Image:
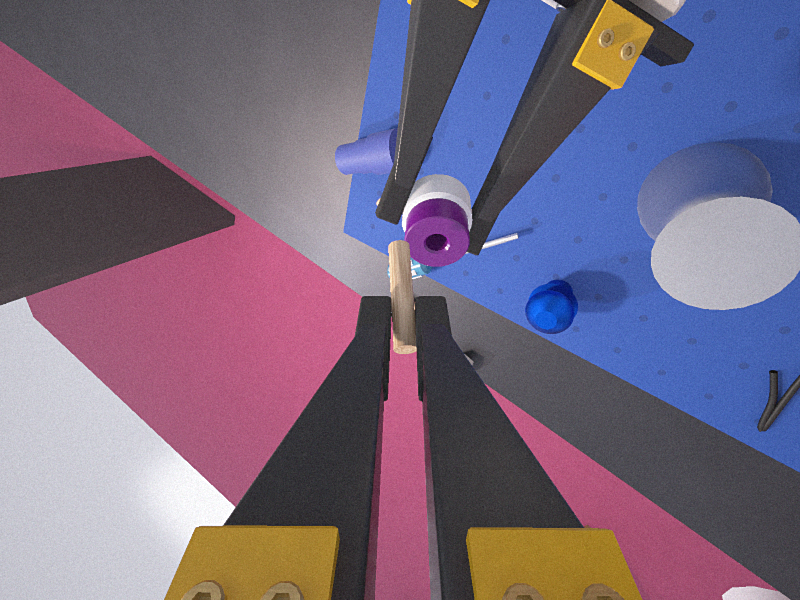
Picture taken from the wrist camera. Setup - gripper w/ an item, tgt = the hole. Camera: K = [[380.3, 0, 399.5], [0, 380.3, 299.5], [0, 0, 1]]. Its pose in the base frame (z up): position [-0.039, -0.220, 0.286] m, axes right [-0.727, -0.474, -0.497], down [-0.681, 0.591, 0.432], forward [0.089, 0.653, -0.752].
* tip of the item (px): [398, 246]
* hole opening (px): [436, 243]
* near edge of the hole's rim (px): [437, 235]
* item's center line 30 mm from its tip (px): [405, 337]
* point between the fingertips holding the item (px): [403, 306]
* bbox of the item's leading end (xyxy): [388, 240, 409, 252]
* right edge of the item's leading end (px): [409, 245]
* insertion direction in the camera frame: [0.06, -0.75, 0.66]
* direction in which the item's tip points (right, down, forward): [-0.06, -0.88, 0.46]
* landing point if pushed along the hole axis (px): [400, 226]
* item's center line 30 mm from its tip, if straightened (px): [391, 324]
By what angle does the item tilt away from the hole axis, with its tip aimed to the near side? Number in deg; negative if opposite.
14
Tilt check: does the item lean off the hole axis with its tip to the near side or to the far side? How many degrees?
near side, 14°
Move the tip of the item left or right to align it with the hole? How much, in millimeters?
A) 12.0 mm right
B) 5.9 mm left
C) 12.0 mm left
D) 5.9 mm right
A
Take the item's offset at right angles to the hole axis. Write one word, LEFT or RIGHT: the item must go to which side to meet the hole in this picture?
RIGHT
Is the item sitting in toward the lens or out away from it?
in
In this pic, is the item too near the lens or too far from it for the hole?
Too near
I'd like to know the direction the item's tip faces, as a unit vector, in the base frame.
[0.68, -0.19, -0.70]
